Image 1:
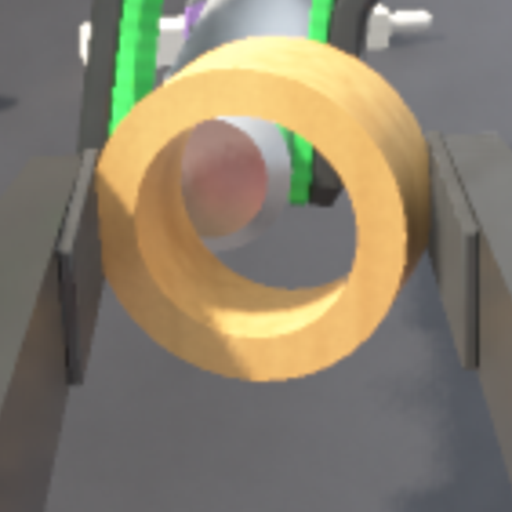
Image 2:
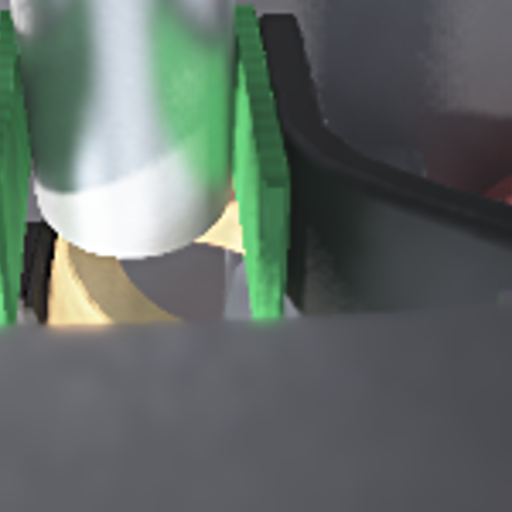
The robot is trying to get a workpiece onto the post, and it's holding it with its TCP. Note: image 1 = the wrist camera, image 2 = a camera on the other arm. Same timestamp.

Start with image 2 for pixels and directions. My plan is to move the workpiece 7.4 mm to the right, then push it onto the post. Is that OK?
Not yet. That move goes the wrong way. Tilt the workpiece's rear end 12 degrees to the right, pivoting on its leading end. Shift the workpiece 7.4 mm to the left. Then slide it straight on.
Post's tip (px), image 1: (205, 178)
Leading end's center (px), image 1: (283, 187)
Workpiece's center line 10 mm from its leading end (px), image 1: (250, 221)
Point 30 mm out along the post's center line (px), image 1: (161, 289)
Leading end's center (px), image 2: (228, 238)
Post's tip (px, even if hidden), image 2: (135, 200)
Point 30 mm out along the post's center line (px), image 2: (150, 412)
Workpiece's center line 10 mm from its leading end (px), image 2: (205, 311)
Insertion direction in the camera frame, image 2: [-0.03, -0.80, -0.60]
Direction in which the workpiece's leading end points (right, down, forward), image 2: [0.17, -0.77, -0.61]
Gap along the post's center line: 3.8 mm
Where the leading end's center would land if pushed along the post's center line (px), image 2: (229, 206)
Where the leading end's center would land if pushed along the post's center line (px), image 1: (286, 175)

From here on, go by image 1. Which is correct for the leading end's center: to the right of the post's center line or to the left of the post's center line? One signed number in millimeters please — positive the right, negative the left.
7.0

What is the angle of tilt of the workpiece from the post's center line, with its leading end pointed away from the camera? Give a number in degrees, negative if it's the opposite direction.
-4
